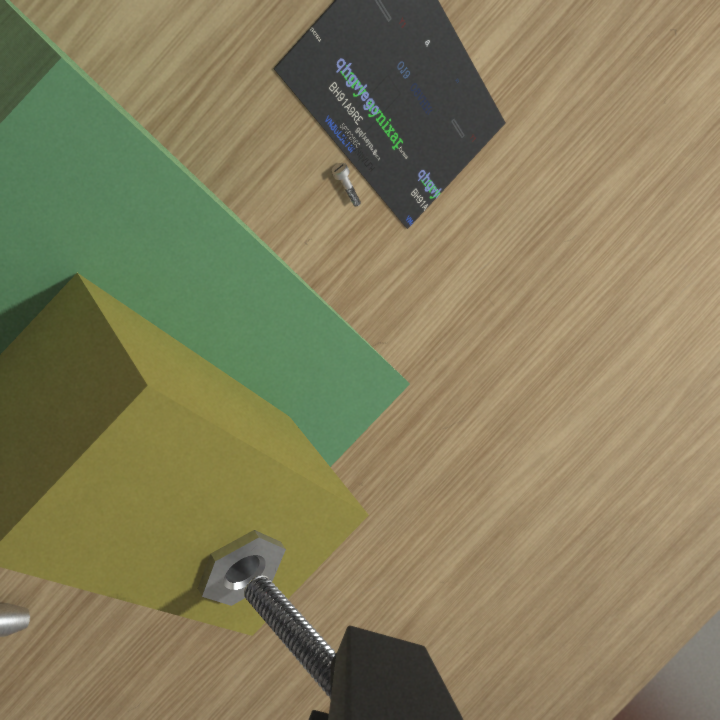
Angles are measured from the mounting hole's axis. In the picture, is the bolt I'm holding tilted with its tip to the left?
Yes
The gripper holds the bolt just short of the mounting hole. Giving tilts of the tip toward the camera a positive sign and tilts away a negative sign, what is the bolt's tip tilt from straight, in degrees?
-4°
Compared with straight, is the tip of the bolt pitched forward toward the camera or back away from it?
The tip is pitched back away from the camera.
